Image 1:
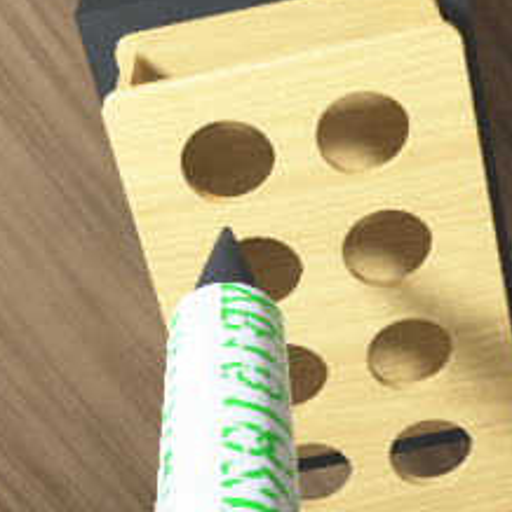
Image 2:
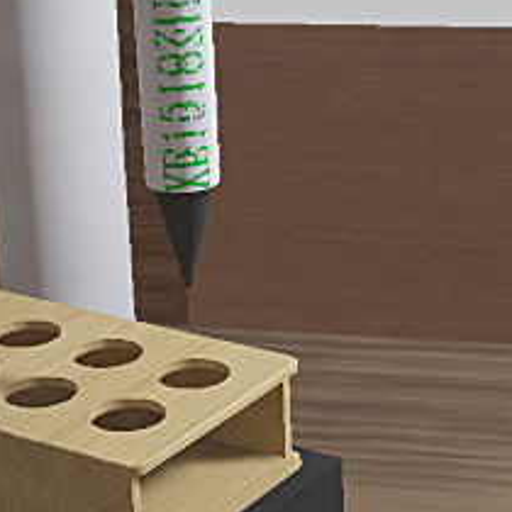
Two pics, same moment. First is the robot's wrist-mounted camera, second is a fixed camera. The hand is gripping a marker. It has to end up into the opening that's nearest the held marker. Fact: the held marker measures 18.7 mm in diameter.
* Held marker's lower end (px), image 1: (226, 230)
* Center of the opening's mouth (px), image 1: (228, 162)
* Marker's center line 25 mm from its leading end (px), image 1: (227, 317)
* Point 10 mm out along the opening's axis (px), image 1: (228, 188)
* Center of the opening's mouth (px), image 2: (193, 373)
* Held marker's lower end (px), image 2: (188, 285)
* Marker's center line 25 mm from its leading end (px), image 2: (183, 193)
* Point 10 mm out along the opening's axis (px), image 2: (190, 339)
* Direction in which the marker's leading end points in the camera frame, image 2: [0.05, 0.88, 0.47]
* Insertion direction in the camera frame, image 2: [0.05, 0.88, 0.47]
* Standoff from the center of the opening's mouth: 24.8 mm
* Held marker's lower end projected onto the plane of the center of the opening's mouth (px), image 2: (194, 373)
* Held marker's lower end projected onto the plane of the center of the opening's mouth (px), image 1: (226, 162)
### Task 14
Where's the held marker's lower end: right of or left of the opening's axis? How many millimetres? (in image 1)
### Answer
0.4 mm left
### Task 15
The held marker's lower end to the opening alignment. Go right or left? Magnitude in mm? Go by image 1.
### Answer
0.4 mm right
